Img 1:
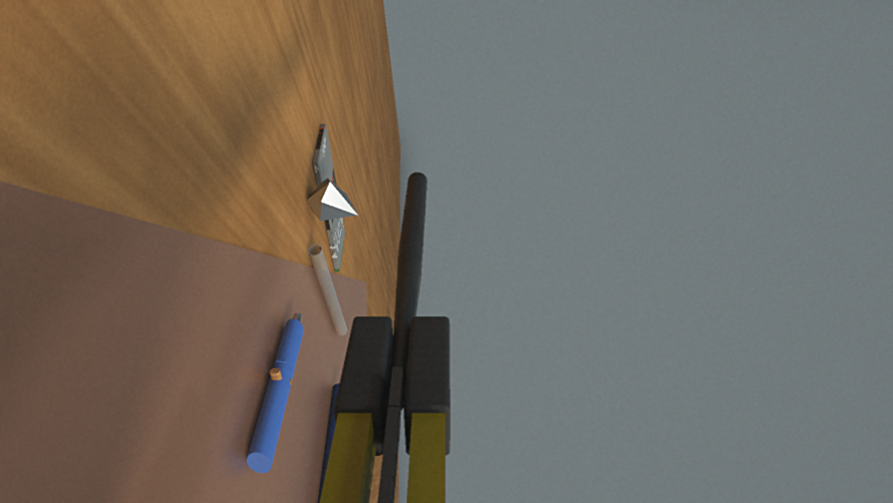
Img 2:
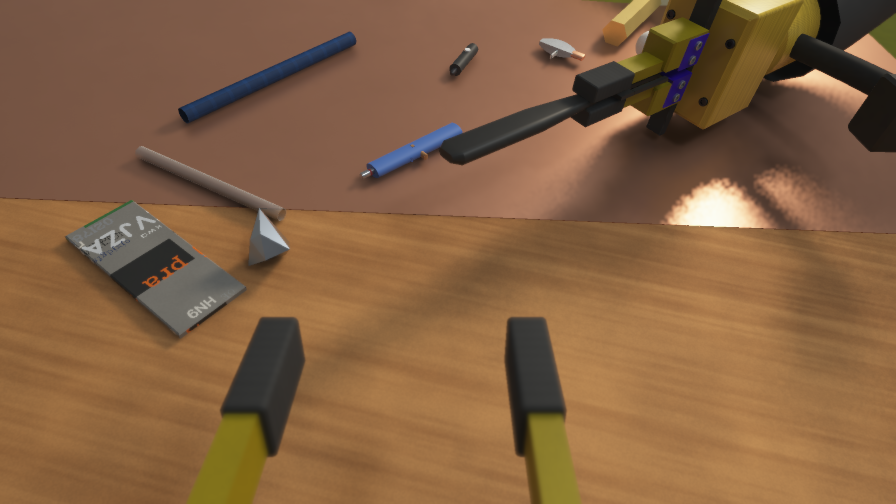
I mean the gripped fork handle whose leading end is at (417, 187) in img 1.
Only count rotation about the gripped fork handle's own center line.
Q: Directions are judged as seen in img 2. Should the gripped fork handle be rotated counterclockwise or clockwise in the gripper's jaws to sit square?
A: Clockwise
